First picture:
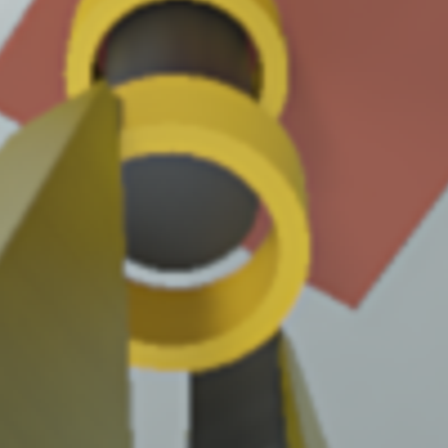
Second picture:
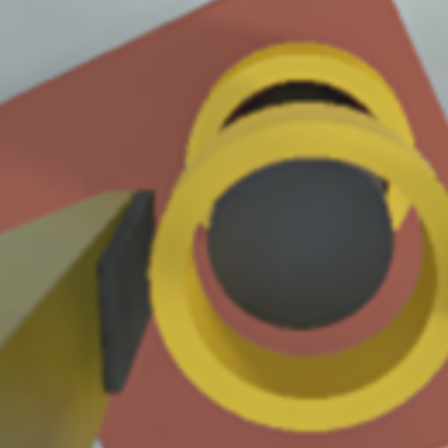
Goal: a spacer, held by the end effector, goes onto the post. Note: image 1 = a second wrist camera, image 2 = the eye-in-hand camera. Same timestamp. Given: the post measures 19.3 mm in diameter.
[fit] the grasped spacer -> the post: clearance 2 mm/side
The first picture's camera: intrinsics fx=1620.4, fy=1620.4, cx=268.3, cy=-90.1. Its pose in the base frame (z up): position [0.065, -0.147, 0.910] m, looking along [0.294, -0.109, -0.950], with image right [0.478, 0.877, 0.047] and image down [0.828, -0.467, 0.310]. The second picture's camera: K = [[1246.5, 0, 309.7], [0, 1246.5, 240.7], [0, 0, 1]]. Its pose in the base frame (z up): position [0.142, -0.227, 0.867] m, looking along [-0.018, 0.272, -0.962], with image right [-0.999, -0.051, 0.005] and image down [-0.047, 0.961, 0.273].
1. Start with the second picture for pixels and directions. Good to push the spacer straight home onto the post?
Yes. It's lined up and straight, so guide it straight on.
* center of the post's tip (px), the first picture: (175, 199)
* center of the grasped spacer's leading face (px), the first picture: (174, 195)
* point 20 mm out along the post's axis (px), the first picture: (173, 293)
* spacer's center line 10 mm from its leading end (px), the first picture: (170, 239)
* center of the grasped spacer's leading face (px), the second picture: (307, 247)
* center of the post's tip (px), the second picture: (300, 241)
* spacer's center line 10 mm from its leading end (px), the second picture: (310, 273)
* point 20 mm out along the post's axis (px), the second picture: (300, 304)
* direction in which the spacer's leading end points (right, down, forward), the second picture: [-0.03, -0.24, 0.97]
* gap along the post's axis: 0.7 mm
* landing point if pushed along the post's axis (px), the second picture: (307, 245)
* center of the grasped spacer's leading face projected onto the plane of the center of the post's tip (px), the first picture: (175, 192)
